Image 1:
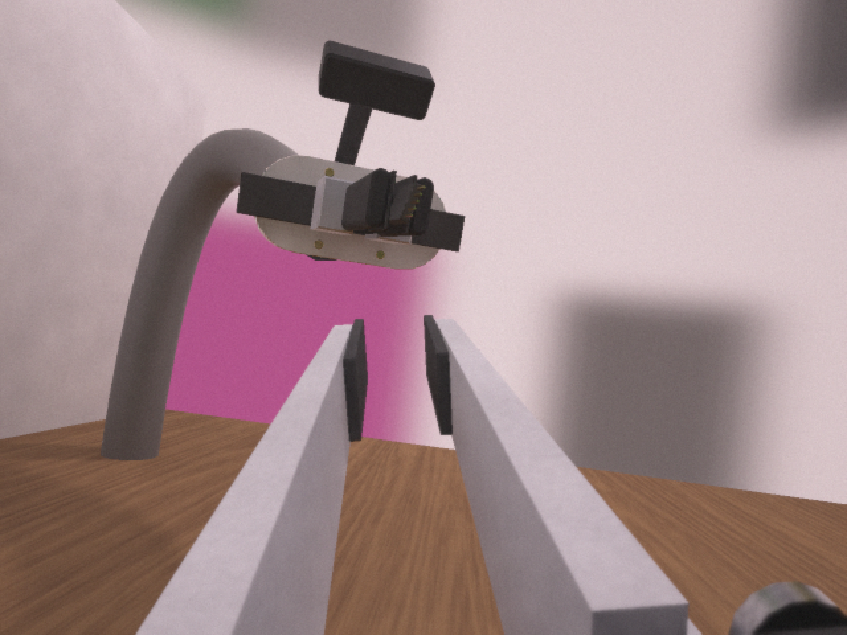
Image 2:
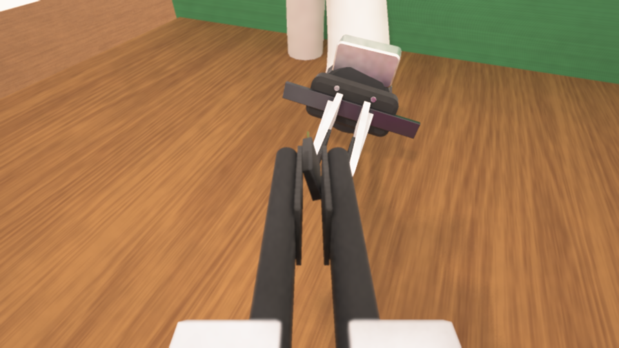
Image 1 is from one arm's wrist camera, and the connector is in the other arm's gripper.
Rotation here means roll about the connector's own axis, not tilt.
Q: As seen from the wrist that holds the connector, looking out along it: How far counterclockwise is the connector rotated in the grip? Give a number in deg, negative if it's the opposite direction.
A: 15
